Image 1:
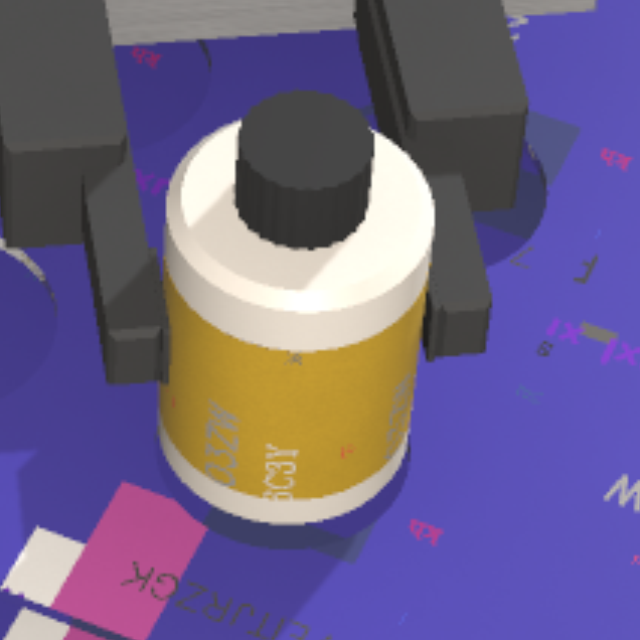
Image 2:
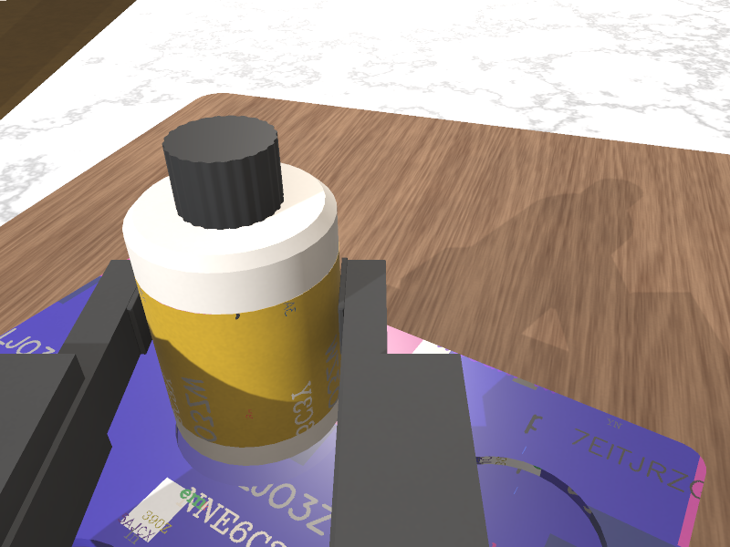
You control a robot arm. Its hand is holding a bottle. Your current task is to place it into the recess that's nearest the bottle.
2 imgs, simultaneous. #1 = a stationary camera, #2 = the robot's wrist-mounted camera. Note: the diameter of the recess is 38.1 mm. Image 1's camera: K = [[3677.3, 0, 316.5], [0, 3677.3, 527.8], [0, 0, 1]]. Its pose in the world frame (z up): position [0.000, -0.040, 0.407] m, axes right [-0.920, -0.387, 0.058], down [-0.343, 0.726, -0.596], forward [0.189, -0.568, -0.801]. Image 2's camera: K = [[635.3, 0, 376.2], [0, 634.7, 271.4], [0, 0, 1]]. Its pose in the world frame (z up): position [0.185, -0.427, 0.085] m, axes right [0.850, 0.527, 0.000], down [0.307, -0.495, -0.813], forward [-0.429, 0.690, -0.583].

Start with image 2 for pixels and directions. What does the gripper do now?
It's lined up and straight, so slide it straight in.

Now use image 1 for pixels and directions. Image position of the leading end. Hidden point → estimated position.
(282, 432)

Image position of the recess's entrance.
(282, 446)

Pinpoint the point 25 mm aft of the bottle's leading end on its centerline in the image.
(291, 323)

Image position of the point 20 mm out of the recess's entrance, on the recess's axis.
(289, 361)

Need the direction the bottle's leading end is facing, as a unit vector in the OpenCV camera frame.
[-0.06, 0.60, 0.79]

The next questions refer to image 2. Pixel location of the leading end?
(262, 401)

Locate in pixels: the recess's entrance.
(262, 414)

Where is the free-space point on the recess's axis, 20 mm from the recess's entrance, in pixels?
(252, 348)

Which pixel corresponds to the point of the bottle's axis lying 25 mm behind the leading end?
(248, 315)

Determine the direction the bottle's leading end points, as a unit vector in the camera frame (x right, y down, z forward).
[0.00, 0.81, 0.59]

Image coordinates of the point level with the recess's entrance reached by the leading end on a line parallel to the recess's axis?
(264, 413)

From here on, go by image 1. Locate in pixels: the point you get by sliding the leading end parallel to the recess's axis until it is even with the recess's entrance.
(281, 448)

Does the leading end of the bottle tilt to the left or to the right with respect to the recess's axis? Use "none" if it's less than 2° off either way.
none

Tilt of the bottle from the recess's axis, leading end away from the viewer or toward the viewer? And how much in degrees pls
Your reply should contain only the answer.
1° toward

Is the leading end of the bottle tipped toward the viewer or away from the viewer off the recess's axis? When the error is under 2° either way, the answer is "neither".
neither
